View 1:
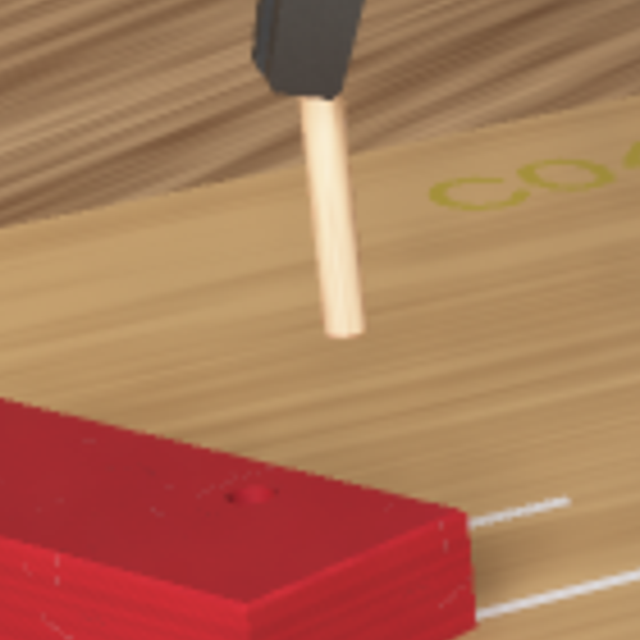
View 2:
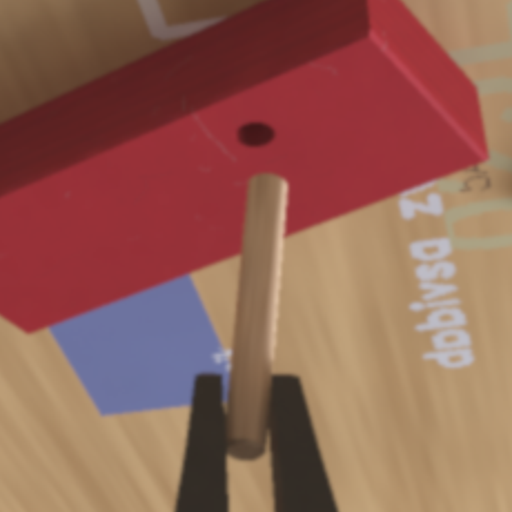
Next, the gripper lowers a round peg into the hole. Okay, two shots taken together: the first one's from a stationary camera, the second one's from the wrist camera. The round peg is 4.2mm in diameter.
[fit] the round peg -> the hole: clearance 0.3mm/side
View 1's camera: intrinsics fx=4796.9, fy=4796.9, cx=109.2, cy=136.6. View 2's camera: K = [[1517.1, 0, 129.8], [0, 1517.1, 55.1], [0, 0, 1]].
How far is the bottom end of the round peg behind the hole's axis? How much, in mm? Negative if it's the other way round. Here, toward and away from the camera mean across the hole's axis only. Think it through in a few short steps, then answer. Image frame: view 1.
View 1: tip at (346, 335), hole at (250, 495)
View 2: tip at (267, 182), hole at (255, 134)
Let g be the gap along the axis, d the offset away from view 1's camera, and s the offset to the right in view 1
s ≈ 10.4 mm
In view 1 it looks 14.2 mm out along the axis: 0.94 g + 0.33 d = 14.2
In view 2 it looks 1.1 mm across the axis (right is positive): -0.97 d + 0.23 s = 1.1
Solving: g = 14.6 mm, d = 1.3 mm
So: 1.3
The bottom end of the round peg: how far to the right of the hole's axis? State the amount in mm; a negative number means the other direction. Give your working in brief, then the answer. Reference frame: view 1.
Tip at (346, 335), hole at (250, 495)
Gap along the axis ≈ 14.6 mm
Pushed straight in, it lands at (359, 481)
Its miss has a component of 109.9 px to the right
Scale that way ≈ 10.56 px/mm
Offset = 109.9 / 10.56 = 10.4 mm
So: 10.4
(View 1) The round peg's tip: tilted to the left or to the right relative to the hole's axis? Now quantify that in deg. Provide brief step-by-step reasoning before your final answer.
Tip at (346, 335)
20 mm back along its center line: (324, 126)
If it were straight, that would be at (328, 130)
The difference has a component of 3.6 px to the left
At about 10.74 px/mm, that's 3.6 / 10.74 = 0.3 mm
Its rear end leans asin(0.3 / 20) = 1° that way, so its tip points to the right
So: right, 1°
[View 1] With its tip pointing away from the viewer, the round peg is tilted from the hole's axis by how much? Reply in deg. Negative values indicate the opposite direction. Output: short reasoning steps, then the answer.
If it were straight, the round peg would be seen about 72° from end-on
It's seen about 79° from end-on
Its rear end leans 79 - 72 = 7° away from the viewer, so its tip points toward the viewer
So: -7
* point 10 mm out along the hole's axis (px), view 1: (241, 395)
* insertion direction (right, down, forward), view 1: [0.10, 0.96, 0.26]
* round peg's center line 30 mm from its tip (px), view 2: (244, 437)
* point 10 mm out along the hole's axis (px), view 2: (258, 203)
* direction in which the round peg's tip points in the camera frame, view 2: [0.13, -0.75, 0.65]
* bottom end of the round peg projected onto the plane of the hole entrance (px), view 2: (262, 78)
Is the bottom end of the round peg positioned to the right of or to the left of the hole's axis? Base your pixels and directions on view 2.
right
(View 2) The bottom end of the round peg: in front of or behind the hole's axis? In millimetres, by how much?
in front, 10.4 mm
